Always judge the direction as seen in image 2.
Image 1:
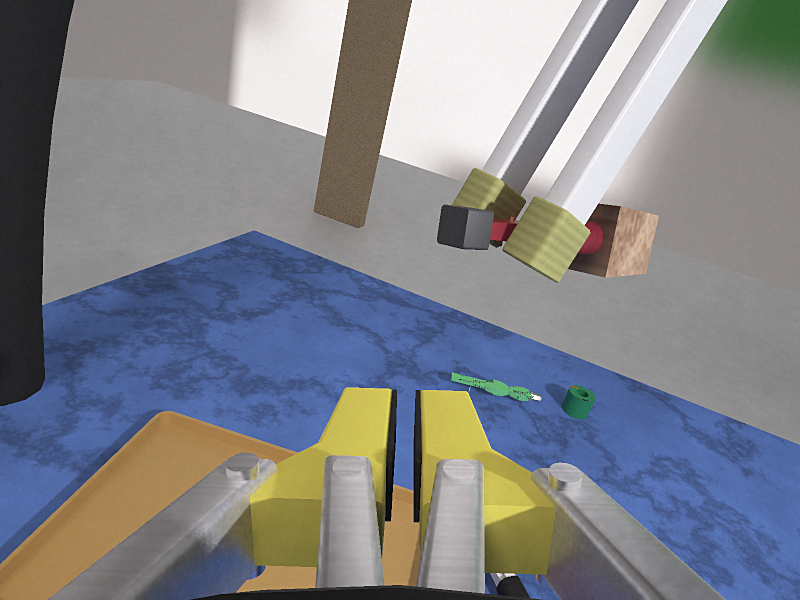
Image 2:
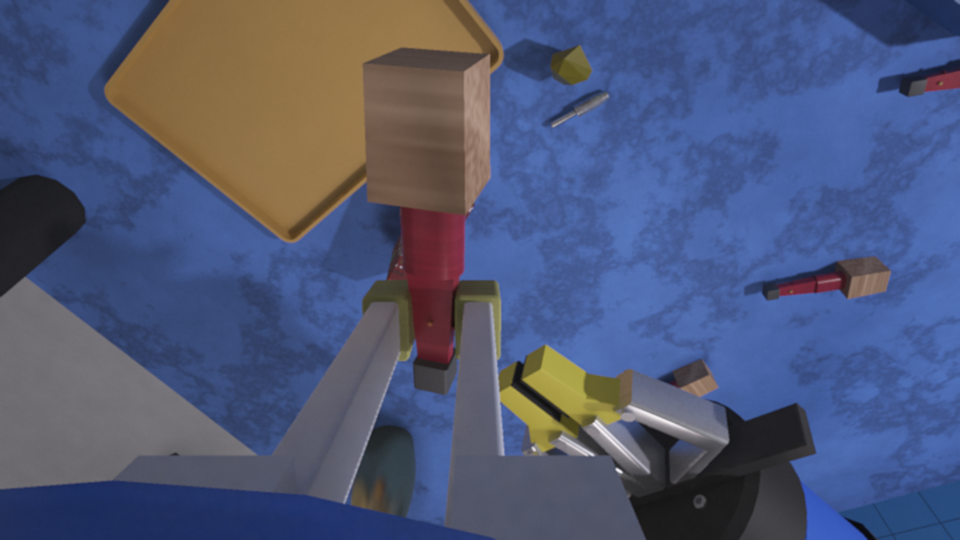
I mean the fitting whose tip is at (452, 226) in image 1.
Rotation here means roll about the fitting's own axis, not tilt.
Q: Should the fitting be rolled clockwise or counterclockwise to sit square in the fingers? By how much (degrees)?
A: 15 degrees counterclockwise
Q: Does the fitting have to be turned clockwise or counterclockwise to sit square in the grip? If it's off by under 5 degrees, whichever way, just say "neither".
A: Counterclockwise
